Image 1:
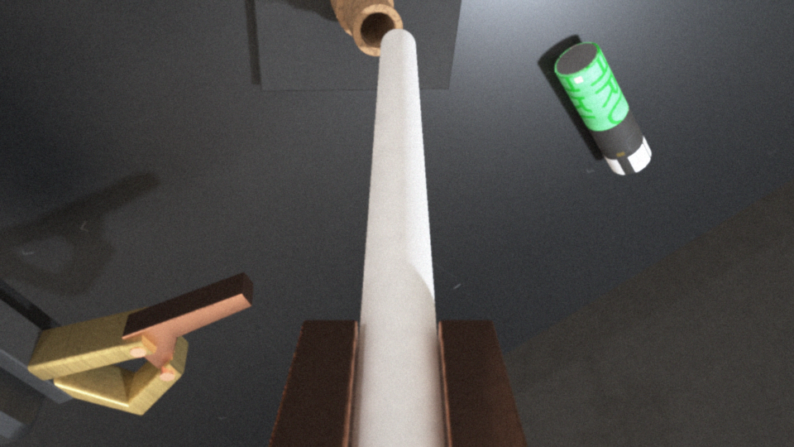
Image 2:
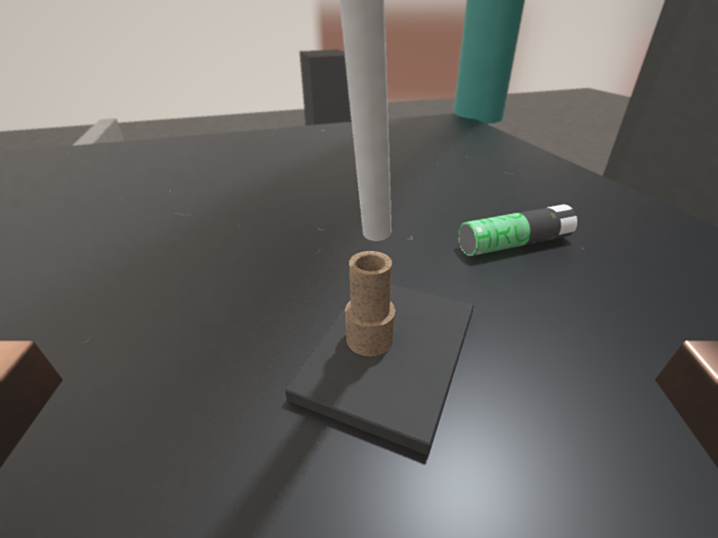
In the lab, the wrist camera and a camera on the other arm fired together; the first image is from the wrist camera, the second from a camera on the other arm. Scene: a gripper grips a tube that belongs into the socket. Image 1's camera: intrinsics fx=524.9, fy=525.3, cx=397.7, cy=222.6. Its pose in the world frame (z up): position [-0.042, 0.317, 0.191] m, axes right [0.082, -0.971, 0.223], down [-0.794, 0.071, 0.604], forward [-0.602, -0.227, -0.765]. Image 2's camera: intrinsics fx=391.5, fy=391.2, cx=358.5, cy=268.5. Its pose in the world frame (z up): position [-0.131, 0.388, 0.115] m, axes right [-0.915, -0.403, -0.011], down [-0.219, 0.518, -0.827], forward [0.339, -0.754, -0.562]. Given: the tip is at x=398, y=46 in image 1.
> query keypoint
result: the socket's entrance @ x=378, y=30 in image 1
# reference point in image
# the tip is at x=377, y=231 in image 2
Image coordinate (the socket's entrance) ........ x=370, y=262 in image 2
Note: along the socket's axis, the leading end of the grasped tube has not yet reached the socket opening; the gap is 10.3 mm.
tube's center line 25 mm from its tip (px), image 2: x=372, y=165
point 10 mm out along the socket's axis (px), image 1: x=385, y=42
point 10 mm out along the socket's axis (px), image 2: x=370, y=236
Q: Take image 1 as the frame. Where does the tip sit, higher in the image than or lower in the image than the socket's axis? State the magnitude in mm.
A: lower, 1.2 mm
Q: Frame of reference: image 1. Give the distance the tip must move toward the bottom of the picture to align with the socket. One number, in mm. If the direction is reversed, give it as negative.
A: -1.2
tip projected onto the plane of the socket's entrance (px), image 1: x=390, y=34
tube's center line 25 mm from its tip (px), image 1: x=398, y=84
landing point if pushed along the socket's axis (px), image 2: x=376, y=257
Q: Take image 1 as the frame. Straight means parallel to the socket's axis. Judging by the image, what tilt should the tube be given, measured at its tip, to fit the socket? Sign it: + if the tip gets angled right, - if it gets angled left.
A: -12.9°
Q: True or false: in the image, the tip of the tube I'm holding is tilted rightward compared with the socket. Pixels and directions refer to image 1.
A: True
